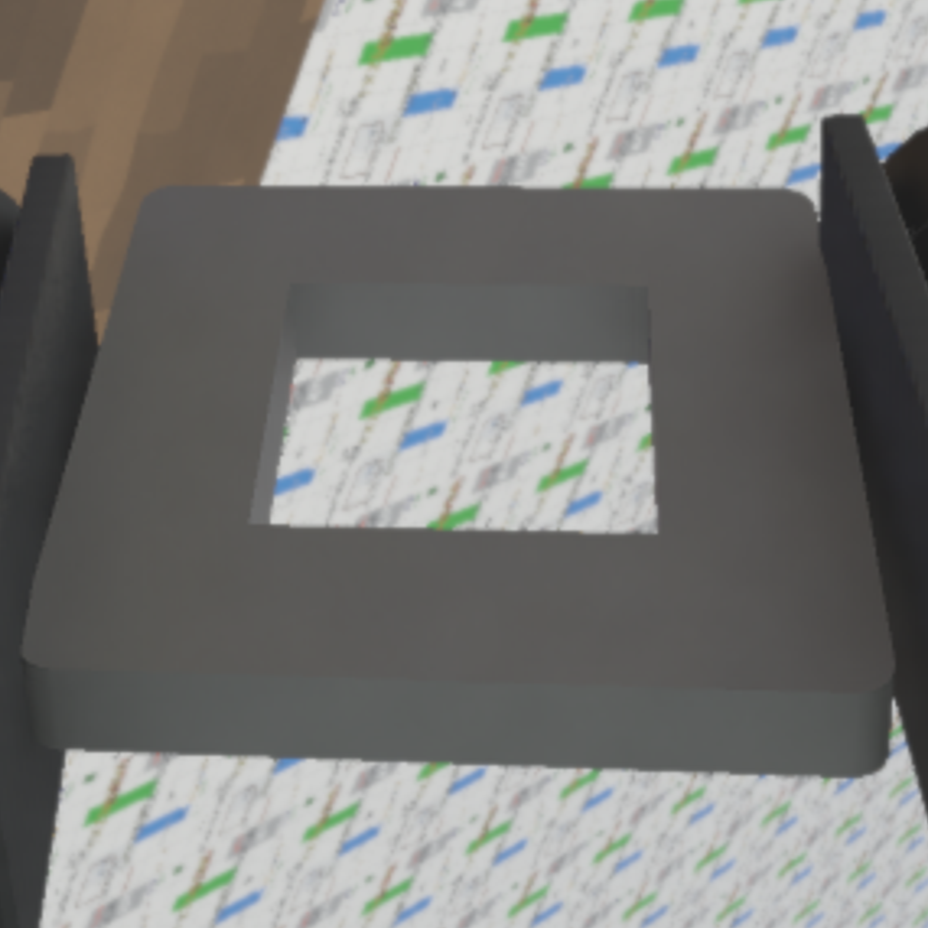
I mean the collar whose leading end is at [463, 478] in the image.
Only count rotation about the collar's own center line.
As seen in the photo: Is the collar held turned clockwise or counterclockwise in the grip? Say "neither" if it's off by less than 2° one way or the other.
Clockwise
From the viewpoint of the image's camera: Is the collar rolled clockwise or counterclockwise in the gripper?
Clockwise
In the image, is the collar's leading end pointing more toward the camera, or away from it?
Away
